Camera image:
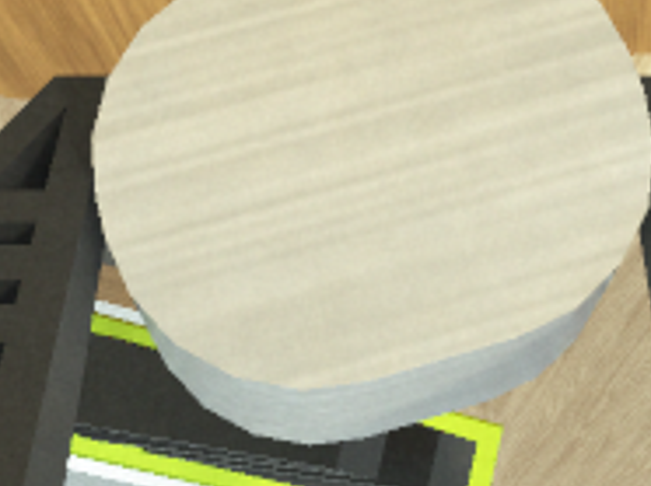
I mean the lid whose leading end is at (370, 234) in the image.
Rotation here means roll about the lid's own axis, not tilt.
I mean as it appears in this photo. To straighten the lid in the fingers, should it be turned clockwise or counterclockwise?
Clockwise
